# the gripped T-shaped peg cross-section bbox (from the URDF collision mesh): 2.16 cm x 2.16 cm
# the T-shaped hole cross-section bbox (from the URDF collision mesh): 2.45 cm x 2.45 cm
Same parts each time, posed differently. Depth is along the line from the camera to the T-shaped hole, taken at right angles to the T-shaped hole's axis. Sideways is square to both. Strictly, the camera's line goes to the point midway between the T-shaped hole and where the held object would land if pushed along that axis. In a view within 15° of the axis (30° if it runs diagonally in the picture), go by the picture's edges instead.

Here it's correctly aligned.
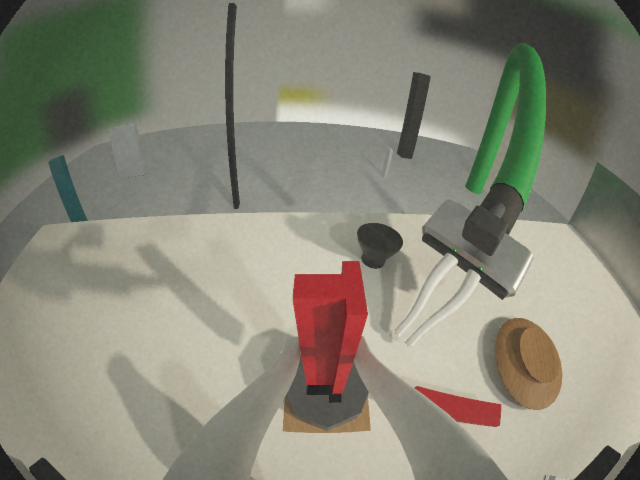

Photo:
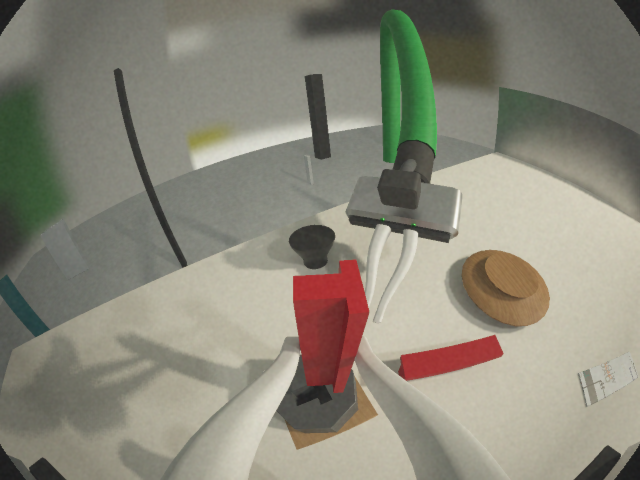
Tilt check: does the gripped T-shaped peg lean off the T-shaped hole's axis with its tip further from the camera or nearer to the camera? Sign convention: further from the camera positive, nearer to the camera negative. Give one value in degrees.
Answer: 8
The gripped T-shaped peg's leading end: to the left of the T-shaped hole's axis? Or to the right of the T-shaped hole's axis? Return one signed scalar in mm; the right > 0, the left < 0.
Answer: 14
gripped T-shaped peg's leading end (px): x=323, y=378
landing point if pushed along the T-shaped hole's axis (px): x=329, y=387
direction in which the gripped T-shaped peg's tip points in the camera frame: [0.00, 0.77, 0.63]
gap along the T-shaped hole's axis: 21 mm

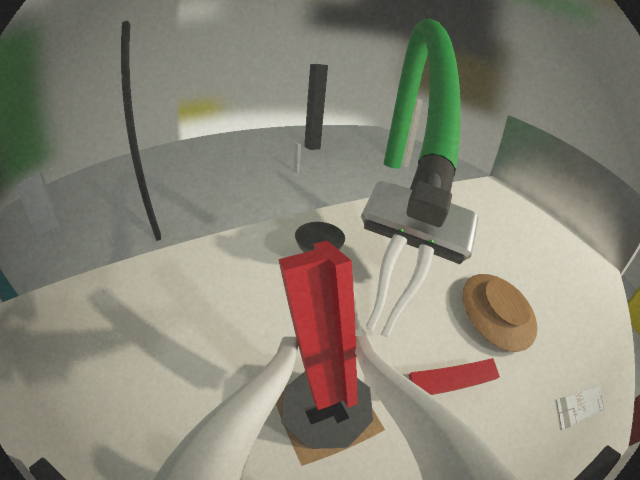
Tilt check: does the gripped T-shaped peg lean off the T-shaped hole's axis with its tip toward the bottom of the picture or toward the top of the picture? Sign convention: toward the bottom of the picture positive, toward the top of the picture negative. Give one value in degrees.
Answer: 18
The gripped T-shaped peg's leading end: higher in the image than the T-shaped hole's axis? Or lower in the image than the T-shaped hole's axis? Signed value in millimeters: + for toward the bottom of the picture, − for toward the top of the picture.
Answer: -4
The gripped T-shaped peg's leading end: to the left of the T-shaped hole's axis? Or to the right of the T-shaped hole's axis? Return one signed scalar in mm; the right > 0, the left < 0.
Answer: 4
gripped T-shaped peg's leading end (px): x=332, y=397
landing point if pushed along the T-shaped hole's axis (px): x=331, y=403
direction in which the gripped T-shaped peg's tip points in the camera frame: [0.11, 0.92, 0.36]
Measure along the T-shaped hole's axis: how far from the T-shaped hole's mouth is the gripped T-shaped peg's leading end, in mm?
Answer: Hard to tell from nearly end-on: about 8 to 26 mm. A side view would help.

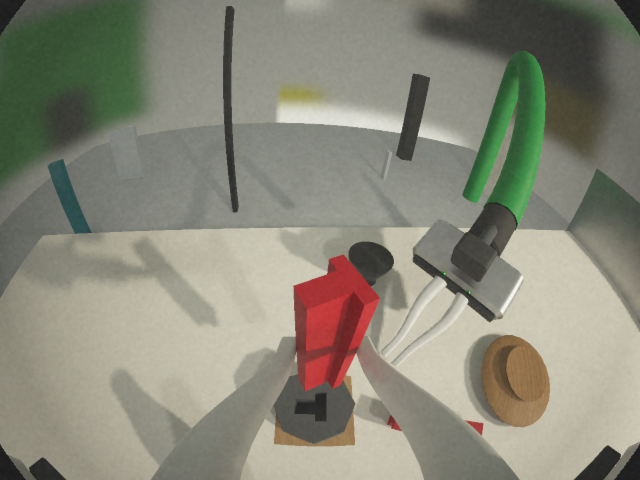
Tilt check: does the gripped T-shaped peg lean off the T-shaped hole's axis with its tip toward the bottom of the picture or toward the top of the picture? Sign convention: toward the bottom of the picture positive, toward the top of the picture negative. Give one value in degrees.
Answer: 0
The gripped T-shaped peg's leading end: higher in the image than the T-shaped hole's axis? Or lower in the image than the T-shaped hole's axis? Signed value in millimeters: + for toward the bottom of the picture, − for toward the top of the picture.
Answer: -11
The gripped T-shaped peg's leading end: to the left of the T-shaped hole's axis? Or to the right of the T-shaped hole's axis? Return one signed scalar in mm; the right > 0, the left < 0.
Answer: 6
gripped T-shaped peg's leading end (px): x=317, y=378
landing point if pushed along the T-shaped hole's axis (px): x=317, y=393
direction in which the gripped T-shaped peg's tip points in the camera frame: [-0.06, 0.77, 0.63]
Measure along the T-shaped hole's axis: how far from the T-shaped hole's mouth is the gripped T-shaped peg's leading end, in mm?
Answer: Hard to tell from nearly end-on: about 30 to 50 mm. A side view would help.
